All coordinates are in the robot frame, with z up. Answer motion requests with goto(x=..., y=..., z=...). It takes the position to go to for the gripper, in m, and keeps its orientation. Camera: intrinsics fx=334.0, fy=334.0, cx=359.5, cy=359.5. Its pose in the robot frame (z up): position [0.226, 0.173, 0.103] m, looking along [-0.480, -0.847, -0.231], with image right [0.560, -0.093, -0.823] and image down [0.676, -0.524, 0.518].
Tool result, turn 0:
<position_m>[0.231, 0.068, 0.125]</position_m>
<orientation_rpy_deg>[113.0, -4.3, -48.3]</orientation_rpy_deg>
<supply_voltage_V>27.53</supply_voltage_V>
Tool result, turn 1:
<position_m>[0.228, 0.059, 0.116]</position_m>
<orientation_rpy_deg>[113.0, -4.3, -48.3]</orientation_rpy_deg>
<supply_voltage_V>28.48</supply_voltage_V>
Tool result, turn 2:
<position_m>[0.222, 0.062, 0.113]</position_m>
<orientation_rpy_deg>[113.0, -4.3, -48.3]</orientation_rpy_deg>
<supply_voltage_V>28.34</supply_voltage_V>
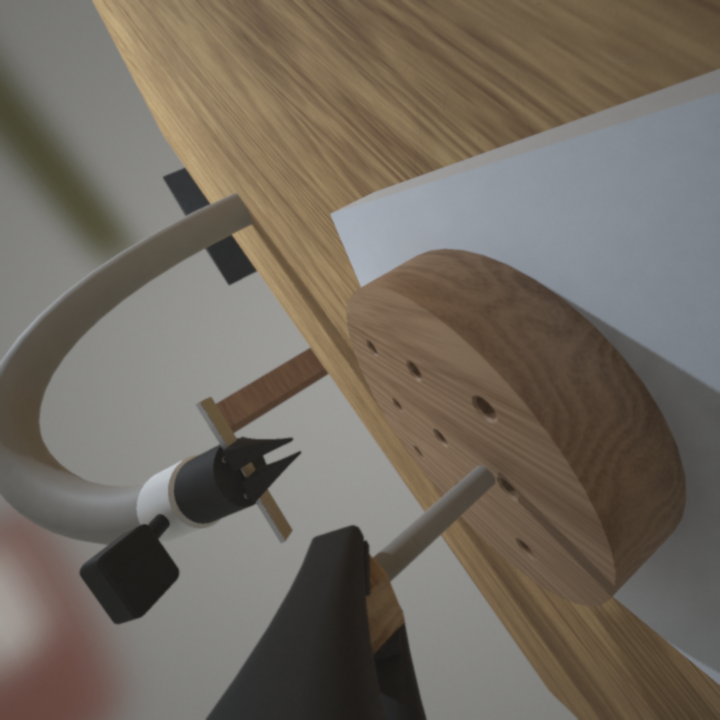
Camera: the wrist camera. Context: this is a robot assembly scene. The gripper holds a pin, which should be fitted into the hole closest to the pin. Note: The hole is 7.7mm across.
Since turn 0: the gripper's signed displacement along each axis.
[-0.009, -0.006, -0.012]
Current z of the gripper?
0.113 m
